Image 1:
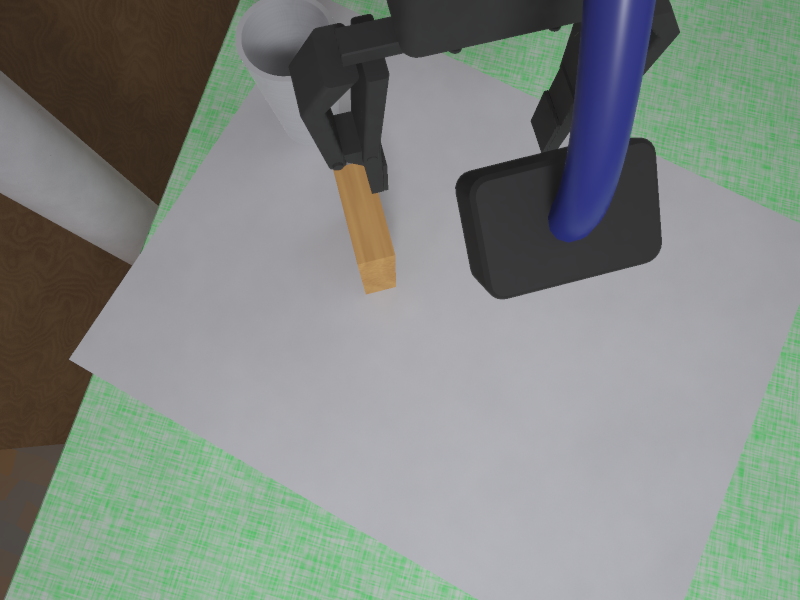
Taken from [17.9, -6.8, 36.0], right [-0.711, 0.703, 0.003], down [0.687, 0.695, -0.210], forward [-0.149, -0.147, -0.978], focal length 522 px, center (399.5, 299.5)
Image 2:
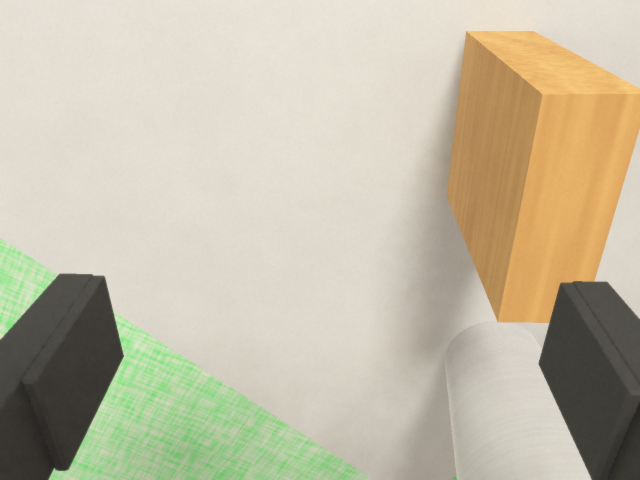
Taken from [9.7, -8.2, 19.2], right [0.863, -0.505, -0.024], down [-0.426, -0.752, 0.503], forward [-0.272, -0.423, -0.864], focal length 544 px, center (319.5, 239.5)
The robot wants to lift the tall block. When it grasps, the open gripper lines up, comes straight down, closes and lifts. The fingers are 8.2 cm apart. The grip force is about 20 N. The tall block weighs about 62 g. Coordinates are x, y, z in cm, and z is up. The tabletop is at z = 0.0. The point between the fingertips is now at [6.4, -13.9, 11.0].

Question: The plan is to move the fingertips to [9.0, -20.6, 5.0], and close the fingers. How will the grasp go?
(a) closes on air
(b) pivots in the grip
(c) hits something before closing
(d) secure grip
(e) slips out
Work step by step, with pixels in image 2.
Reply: Open fingertips: [379, 314] and [633, 318]
Their height above the table: 5.0 cm
Way in: clear.
Between the pads: nothing. They close 0.9 cm to the side of it.
Answer: a
